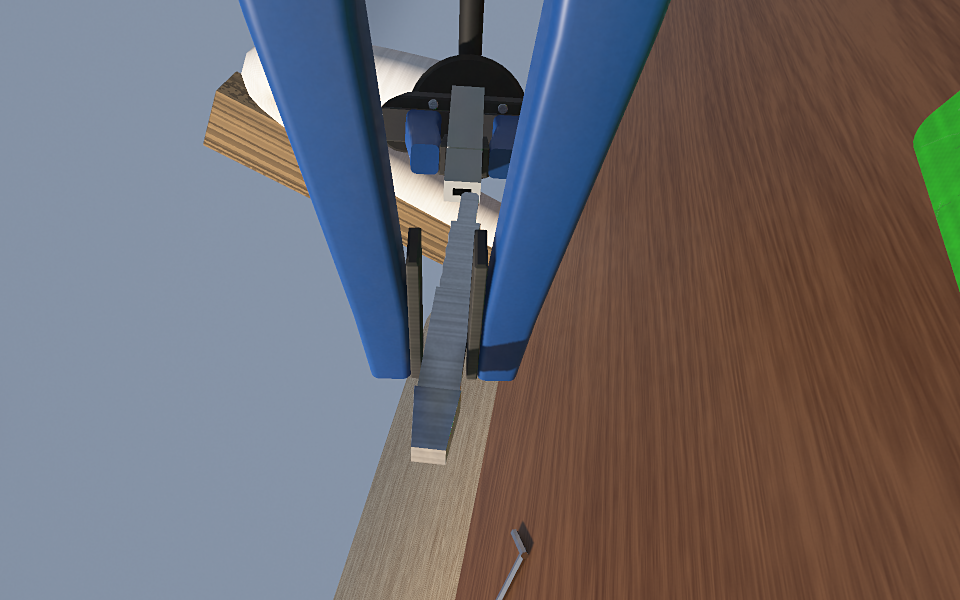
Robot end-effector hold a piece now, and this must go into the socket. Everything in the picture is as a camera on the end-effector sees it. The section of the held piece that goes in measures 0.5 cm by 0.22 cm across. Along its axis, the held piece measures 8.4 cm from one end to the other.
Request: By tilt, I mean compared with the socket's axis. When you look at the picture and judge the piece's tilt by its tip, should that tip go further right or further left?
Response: The tip should go further left.
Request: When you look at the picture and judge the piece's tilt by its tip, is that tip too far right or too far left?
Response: The tip is too far right.
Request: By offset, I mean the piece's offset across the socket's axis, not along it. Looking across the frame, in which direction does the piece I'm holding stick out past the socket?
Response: To the right.
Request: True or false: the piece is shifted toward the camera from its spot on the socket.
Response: True
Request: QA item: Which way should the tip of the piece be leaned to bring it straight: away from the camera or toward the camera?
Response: The tip should be leaned 4° toward the camera.
